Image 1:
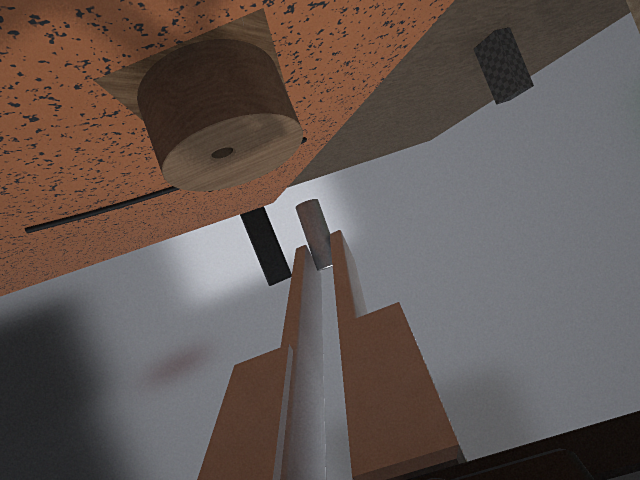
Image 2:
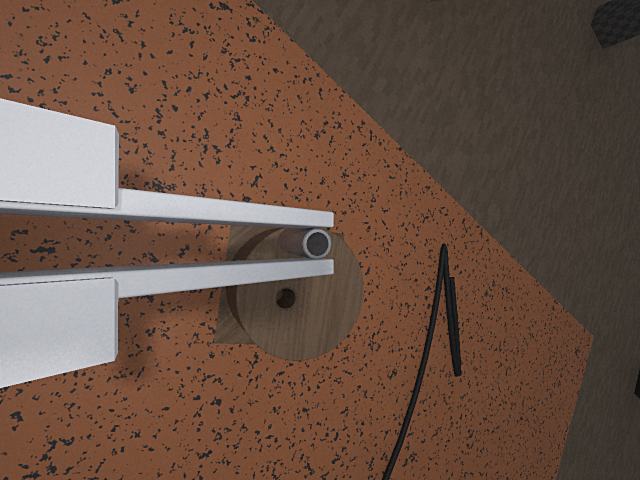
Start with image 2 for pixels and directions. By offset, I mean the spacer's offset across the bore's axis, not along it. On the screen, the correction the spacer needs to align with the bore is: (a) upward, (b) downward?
(b) downward
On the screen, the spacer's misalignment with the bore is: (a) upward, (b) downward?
(a) upward
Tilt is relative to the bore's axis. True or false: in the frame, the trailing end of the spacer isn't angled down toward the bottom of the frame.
False
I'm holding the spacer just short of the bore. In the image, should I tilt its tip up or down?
Down
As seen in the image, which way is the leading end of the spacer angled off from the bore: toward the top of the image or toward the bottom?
top
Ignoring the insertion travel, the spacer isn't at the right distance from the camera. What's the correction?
Move it farther from the camera.
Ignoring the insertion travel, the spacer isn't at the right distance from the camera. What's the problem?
It's too close to the camera.
